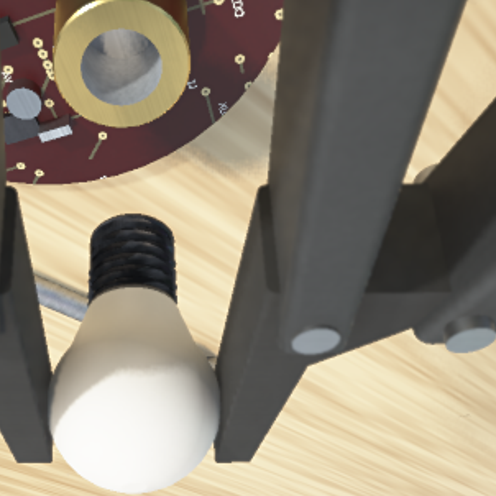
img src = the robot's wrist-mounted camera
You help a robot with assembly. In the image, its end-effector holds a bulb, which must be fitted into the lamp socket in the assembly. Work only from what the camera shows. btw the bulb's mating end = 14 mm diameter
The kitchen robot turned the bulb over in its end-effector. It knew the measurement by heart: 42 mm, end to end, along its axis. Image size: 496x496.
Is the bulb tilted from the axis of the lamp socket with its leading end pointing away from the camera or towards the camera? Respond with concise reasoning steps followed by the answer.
If it were straight, the bulb would be seen about 46° from end-on
It's seen about 50° from end-on
Its tail end leans 50 - 46 = 4° away from the camera, so its leading end points towards the camera
Answer: towards

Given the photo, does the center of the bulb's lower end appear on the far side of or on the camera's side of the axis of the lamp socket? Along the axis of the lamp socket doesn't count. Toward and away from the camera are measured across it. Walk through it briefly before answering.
Leading end at [132, 241], lamp socket at [121, 69]
Gap along the axis ≈ 38.2 mm
Pushed straight in, it lands at [130, 84]
Its miss has a component of 15.3 px away from the camera
Scale that way ≈ 5.1 px/mm
Offset = 15.3 / 5.1 = 3.0 mm
Answer: far side
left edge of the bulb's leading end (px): [90, 241]
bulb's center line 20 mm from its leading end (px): [133, 349]
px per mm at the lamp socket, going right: 5.5
